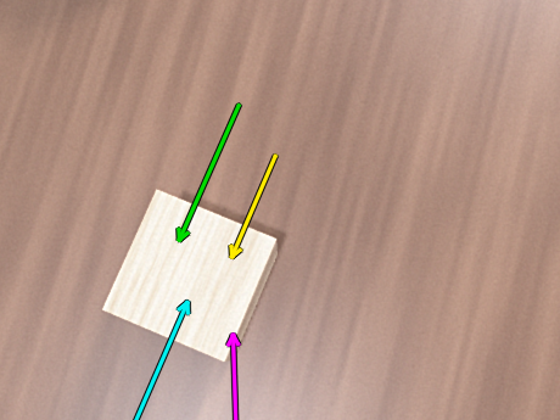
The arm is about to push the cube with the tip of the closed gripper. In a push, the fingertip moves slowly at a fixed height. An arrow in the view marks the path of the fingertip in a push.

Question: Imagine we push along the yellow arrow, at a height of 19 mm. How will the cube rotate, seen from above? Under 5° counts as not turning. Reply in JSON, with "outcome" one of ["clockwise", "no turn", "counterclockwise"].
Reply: {"outcome": "clockwise"}
